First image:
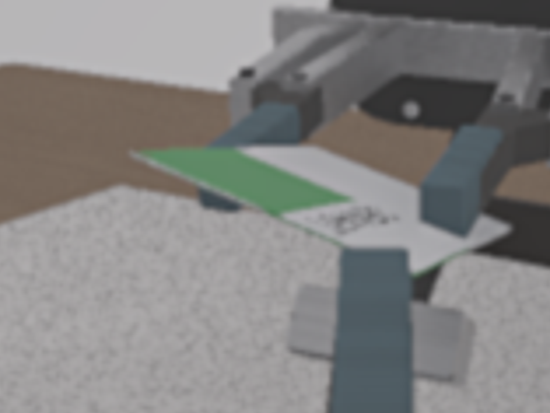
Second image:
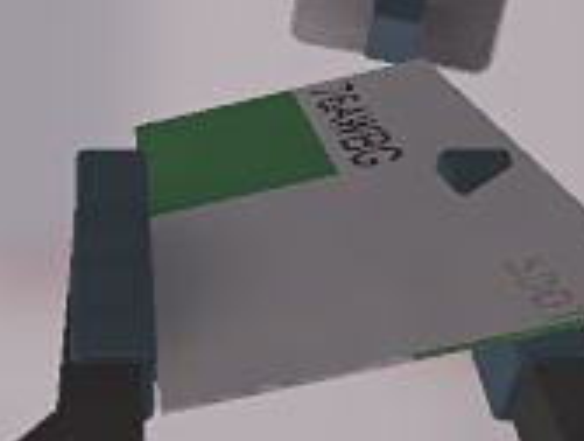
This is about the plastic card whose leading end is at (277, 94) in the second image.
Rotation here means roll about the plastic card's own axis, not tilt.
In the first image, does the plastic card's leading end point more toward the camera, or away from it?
Toward

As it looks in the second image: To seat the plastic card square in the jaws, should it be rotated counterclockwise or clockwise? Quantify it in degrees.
14.2 deg clockwise

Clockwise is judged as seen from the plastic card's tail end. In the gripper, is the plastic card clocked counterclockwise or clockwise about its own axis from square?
Counterclockwise

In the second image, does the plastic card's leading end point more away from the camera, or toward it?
Away

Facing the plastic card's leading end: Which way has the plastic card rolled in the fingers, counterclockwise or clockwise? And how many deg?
14.2 deg clockwise
